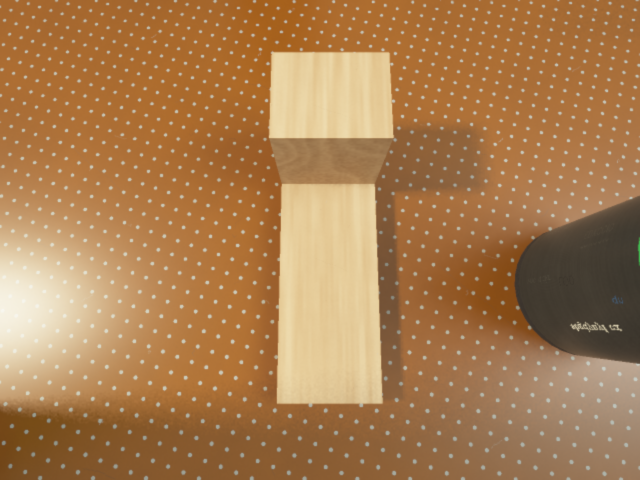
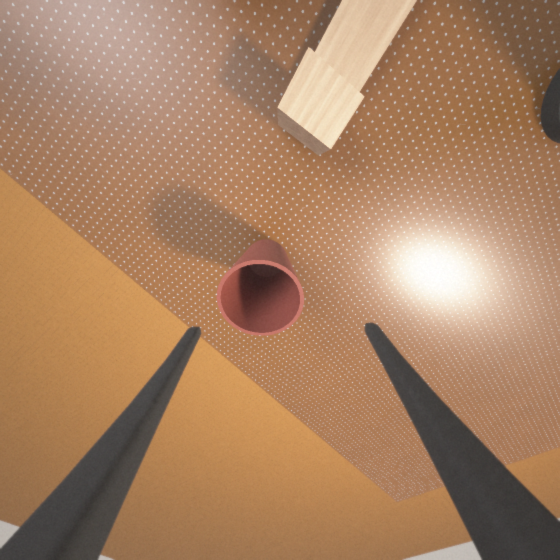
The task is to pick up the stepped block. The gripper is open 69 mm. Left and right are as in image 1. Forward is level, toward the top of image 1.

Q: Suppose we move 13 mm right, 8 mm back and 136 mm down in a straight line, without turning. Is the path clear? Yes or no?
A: Yes
